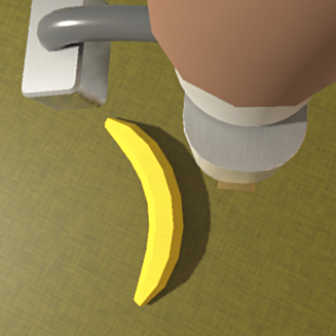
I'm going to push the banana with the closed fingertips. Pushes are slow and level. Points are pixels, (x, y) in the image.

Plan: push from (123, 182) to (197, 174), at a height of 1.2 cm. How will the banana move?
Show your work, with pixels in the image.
In the image, it goes mostly right.
The center of mass is at (154, 201).
The push's line passes above the center of mass.
Pushing right, above the center of mass, turns it clockwise.
Answer: It slides, and turns clockwise by about 40° (seen from above).
